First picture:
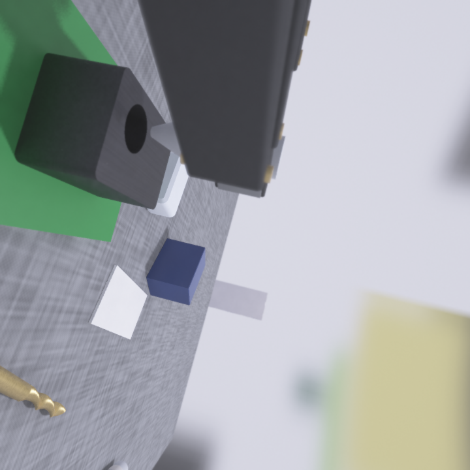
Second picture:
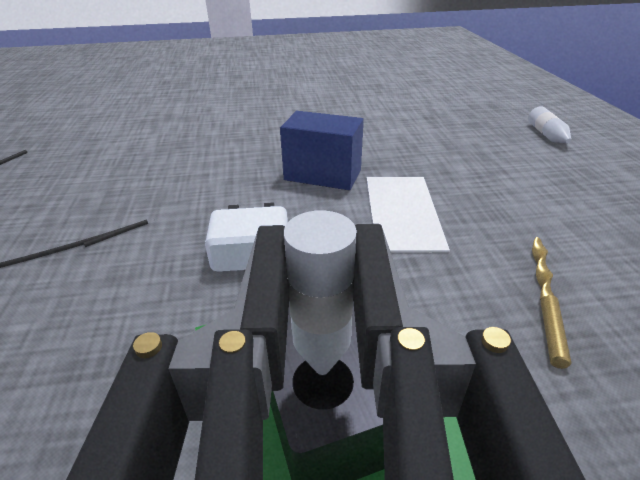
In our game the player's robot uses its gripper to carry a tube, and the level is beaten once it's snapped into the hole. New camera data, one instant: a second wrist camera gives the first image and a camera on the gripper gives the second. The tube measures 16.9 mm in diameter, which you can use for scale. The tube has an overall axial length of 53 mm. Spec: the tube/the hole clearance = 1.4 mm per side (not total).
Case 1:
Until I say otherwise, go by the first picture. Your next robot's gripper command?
It's lined up and straight, so slide it straight in.
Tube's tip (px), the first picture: (152, 131)
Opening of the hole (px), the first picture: (136, 129)
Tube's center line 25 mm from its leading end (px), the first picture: (211, 144)
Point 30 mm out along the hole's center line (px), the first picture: (206, 144)
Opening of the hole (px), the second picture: (323, 381)
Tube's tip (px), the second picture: (322, 368)
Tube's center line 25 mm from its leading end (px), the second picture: (321, 313)
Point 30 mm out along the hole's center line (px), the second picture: (322, 317)
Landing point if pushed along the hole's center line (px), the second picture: (322, 382)
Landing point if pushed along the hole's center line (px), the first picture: (136, 128)
